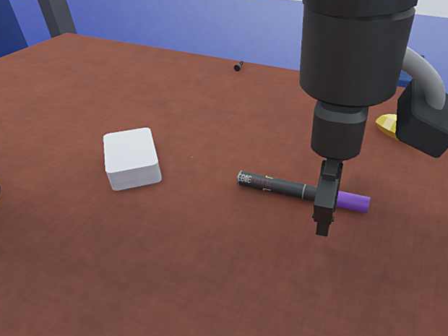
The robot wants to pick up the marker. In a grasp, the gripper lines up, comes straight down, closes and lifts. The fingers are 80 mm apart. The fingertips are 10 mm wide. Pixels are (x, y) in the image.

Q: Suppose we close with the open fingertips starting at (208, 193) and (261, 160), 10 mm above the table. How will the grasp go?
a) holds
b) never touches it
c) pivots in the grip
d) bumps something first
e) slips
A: e
